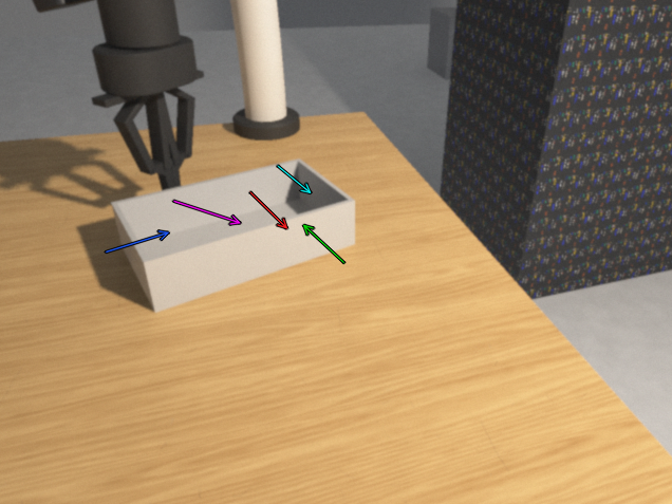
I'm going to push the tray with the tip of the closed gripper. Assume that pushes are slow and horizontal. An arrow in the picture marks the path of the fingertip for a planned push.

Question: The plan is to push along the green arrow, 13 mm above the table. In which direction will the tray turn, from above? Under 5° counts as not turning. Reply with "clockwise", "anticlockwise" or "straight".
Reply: anticlockwise
